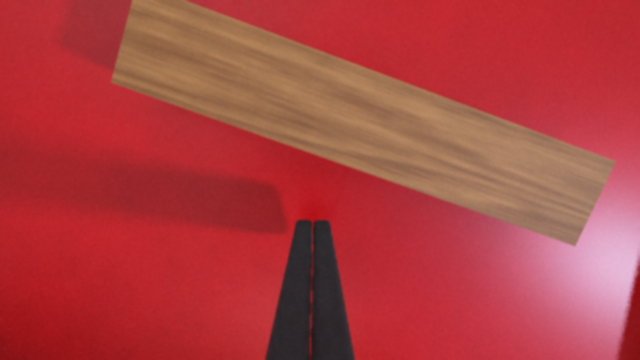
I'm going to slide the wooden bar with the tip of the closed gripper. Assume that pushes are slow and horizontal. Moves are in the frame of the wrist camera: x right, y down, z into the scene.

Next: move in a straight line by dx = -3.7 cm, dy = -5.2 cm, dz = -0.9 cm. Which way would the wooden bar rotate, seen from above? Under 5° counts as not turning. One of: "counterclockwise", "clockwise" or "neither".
clockwise
